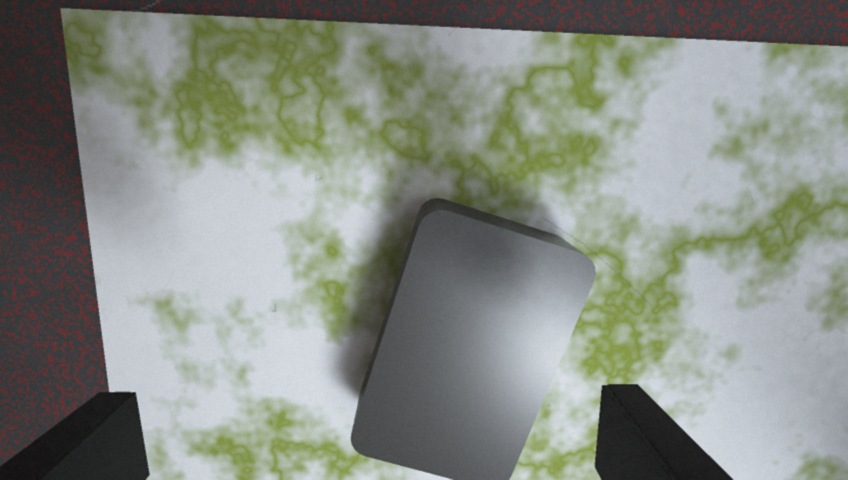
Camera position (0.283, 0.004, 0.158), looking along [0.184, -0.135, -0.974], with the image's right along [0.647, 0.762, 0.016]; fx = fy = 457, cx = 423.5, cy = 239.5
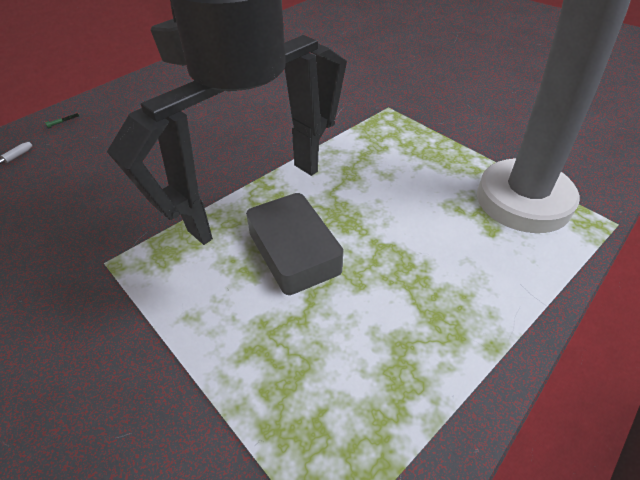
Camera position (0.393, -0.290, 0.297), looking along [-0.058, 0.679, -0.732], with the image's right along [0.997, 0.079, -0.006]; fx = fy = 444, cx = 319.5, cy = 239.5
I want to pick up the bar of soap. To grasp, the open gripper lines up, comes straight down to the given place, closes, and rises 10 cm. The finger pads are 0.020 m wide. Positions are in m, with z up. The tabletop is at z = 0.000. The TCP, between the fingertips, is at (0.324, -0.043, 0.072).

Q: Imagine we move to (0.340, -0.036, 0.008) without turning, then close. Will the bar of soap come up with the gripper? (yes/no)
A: yes

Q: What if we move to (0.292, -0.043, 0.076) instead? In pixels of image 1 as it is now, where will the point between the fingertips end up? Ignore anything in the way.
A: (256, 333)

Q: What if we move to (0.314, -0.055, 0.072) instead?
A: (300, 430)

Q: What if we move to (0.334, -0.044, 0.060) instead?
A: (403, 426)

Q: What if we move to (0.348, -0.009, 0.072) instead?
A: (568, 412)

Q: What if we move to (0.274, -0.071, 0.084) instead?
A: (56, 379)

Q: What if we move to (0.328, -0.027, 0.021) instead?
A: (433, 308)
